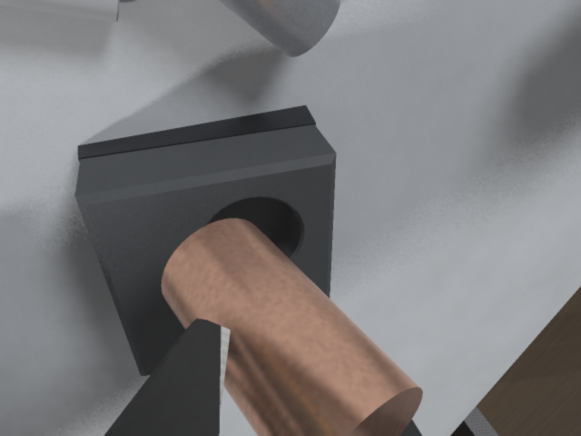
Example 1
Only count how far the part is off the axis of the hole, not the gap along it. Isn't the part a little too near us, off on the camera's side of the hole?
Yes
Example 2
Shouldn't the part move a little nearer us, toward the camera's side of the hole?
No
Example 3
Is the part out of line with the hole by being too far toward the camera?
Yes
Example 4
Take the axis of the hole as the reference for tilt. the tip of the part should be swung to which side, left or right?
right
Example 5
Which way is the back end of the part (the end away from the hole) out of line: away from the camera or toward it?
Away from the camera
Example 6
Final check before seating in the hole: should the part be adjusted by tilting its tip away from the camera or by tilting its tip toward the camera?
It should be adjusted by tilting its tip 7° away from the camera.
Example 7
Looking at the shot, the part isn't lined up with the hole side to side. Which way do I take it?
Right
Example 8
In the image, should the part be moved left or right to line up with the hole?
Right
